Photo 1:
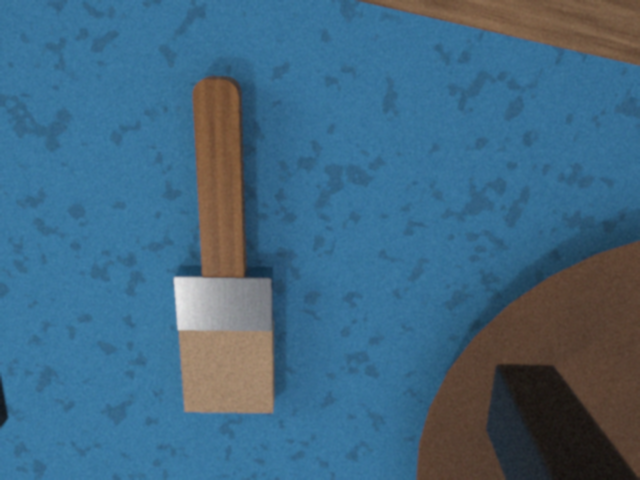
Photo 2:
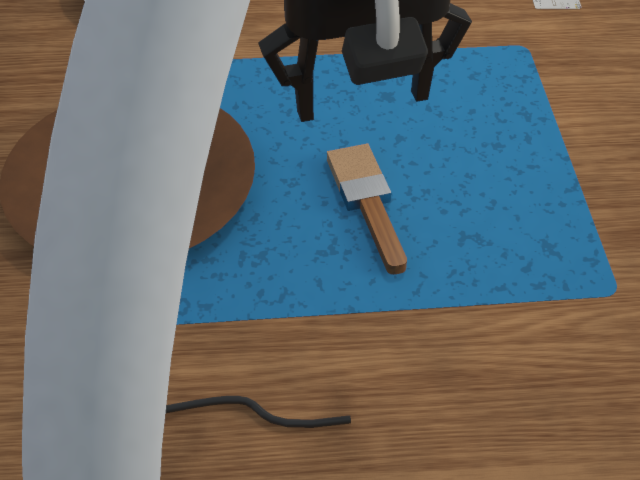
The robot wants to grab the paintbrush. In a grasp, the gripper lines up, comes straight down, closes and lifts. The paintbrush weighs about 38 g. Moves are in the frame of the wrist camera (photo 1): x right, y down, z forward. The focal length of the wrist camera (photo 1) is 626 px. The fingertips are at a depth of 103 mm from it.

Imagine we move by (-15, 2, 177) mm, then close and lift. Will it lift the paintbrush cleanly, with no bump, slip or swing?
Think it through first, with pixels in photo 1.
Open fingertips: (170, 298) and (349, 303)
Their height above the table: 10 mm
Way in: clear.
The fingers overlap it by 3 mm from their tips.
Width at the pads: 41 mm
Once gripped, the pads press on it head-on.
Weight: about 38 g
Center of mass: (225, 283), 6 mm horizontally from the middle of where it's gripped
The pads can hold that.
Answer: Yes.

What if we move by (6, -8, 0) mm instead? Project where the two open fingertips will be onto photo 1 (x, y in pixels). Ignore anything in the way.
(38, 338) and (525, 350)

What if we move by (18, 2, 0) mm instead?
(114, 396) and (600, 408)

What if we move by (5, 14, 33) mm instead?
(102, 417) and (472, 426)
